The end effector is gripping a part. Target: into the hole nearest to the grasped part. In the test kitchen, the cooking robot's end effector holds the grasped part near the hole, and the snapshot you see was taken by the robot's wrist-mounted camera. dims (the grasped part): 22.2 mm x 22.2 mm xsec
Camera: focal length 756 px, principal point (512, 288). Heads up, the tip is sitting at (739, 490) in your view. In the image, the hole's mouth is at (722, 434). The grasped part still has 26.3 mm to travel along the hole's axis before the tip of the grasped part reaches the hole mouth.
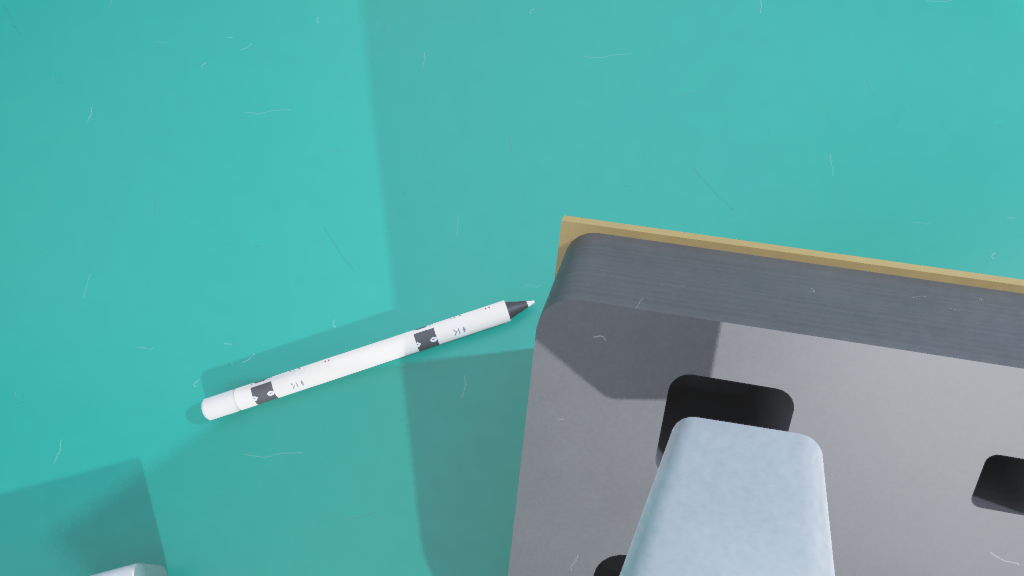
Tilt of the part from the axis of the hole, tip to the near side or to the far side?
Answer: far side
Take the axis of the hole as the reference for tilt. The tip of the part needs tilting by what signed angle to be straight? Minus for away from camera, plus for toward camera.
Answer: +8.8°
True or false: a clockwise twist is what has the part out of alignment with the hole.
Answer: False
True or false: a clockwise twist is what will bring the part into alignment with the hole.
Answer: True
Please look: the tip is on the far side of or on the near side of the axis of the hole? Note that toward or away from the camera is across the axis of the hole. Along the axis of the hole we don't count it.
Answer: near side
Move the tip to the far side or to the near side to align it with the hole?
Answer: far side
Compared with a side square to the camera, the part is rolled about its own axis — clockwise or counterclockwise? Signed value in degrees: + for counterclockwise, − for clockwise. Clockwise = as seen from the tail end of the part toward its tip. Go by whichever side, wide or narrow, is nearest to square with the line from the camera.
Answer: 0.6
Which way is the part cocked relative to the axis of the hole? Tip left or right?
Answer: right
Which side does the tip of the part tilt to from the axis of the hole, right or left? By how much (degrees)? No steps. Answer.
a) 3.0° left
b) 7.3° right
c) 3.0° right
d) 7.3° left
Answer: b
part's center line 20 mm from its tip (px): (730, 560)
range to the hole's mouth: 15.2 cm
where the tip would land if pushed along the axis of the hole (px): (726, 407)
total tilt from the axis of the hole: 11.4°
